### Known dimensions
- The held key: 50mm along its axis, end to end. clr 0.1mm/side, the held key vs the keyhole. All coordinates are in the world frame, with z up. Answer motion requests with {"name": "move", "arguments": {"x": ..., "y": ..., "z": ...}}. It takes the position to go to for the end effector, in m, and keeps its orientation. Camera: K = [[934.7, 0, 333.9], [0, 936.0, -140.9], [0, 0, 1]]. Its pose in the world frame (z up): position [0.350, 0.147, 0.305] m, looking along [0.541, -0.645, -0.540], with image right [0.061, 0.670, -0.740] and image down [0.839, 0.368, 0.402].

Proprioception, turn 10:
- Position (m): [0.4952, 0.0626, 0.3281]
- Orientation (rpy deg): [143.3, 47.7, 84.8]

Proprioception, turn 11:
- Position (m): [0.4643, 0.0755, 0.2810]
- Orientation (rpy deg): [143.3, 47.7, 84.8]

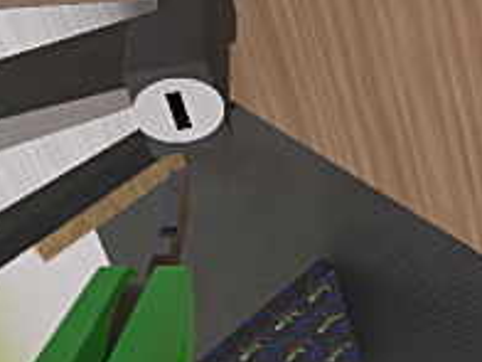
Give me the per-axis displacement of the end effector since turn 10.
[-0.0309, 0.0129, -0.0471]

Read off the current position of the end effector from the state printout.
[0.4643, 0.0755, 0.2810]

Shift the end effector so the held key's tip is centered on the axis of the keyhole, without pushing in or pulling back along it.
{"name": "move", "arguments": {"x": 0.4630, "y": 0.0751, "z": 0.2816}}

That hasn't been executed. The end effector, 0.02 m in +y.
{"name": "move", "arguments": {"x": 0.4643, "y": 0.0955, "z": 0.2810}}

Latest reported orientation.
[143.3, 47.7, 84.8]
